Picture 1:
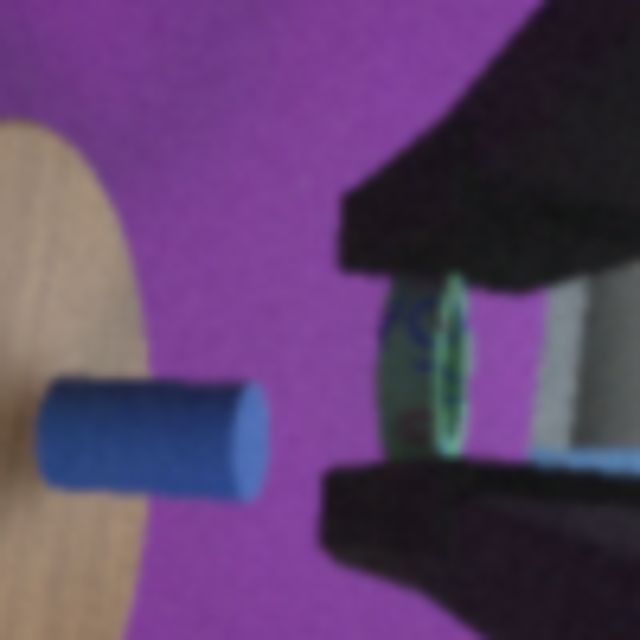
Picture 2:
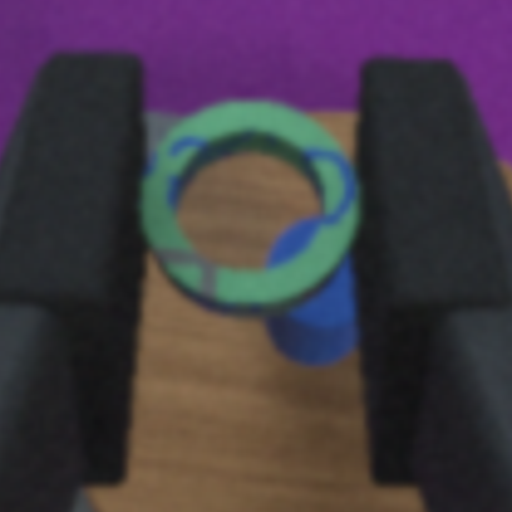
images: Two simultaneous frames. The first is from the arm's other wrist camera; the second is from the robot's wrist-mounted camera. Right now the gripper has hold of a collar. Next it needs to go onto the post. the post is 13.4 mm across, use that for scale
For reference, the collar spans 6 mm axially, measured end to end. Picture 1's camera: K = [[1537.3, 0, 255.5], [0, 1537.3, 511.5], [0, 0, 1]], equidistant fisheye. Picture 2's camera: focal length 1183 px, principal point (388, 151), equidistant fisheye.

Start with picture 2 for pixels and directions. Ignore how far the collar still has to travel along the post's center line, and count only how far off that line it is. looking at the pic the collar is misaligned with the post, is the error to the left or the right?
to the left
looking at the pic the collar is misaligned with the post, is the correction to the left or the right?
to the right
